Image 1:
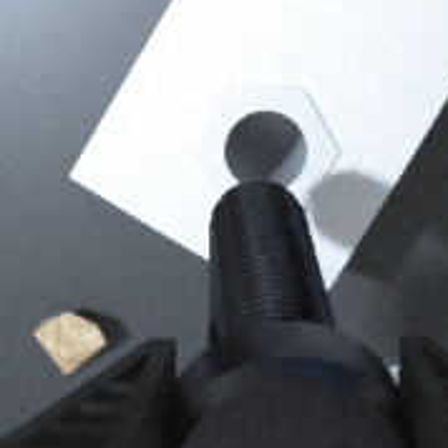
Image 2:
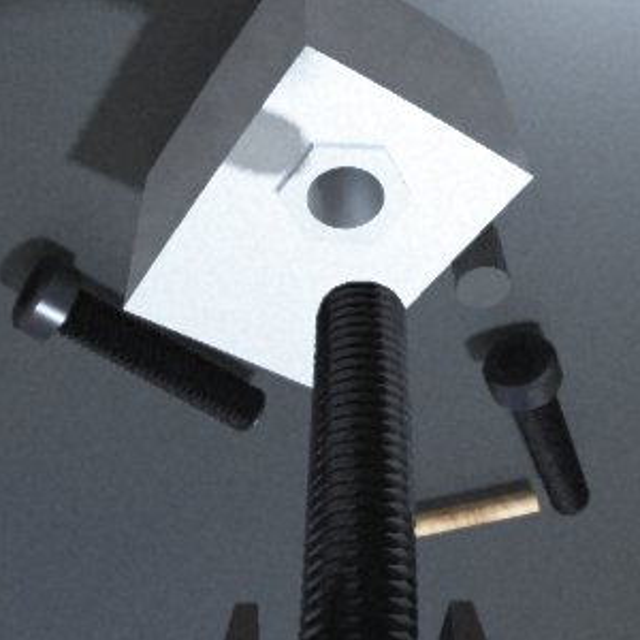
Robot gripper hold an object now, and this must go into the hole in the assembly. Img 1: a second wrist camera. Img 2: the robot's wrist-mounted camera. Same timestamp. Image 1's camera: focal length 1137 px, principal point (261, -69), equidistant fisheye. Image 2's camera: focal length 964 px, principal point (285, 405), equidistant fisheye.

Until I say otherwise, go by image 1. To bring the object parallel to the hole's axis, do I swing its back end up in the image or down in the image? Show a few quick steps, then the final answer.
Tip at (258, 223)
50 mm back along its center line: (273, 341)
If it were straight, that would be at (248, 314)
The difference has a component of 26.8 px down in the image
At about 7.77 px/mm, that's 26.8 / 7.77 = 3.4 mm
Its back end leans asin(3.4 / 50) = 4° that way, so its tip points up in the image
Final answer: up
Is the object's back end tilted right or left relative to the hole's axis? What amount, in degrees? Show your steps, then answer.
Tip at (258, 223)
50 mm back along its center line: (273, 341)
If it were straight, that would be at (248, 314)
The difference has a component of 24.3 px right
At about 8.29 px/mm, that's 24.3 / 8.29 = 2.9 mm
Its back end leans asin(2.9 / 50) = 3° that way, so its tip points left
Final answer: 3° right
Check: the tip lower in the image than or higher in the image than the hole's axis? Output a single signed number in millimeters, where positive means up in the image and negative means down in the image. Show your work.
Tip at (258, 223), hole at (265, 151)
Gap along the axis ≈ 40.7 mm
Pushed straight in, it lands at (262, 177)
Its miss has a component of 26.3 px down in the image
Scale that way ≈ 4.96 px/mm
Offset = 26.3 / 4.96 = 5.3 mm
Final answer: -5.3
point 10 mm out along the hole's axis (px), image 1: (264, 160)
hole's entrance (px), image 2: (345, 198)
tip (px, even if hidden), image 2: (361, 313)
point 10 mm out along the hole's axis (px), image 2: (347, 227)
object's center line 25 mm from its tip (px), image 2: (361, 414)
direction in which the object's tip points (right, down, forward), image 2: [0.06, -0.71, 0.71]
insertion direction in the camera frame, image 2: [0.00, -0.76, 0.66]
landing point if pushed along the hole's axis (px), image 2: (349, 178)
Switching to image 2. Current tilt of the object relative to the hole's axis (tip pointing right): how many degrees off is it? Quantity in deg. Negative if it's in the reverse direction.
3
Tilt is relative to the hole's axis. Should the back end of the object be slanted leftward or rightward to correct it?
It should be slanted rightward.
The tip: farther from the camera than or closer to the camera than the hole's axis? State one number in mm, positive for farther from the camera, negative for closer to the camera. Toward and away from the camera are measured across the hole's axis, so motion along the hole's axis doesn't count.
-5.2
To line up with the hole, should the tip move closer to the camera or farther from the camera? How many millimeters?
5.2 mm farther
